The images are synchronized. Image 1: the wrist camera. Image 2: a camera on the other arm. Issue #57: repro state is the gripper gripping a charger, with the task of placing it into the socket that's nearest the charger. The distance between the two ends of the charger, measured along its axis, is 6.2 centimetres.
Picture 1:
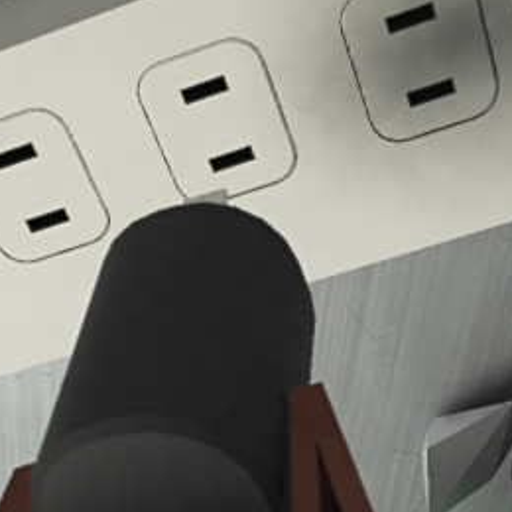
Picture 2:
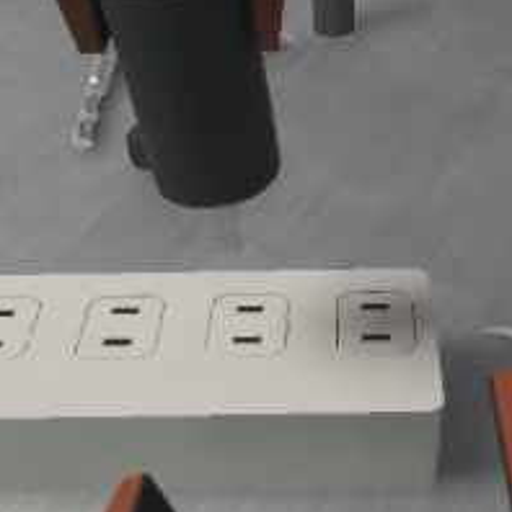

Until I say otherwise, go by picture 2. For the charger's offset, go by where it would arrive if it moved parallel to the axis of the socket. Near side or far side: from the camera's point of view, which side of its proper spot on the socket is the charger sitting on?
Near side
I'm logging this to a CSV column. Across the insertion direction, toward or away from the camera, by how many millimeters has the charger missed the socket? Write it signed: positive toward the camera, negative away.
3.2
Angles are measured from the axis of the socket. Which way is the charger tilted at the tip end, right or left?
Right
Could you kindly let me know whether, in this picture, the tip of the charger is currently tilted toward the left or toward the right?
The tip is tilted toward the right.
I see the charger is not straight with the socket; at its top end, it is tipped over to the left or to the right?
It is tipped to the left.
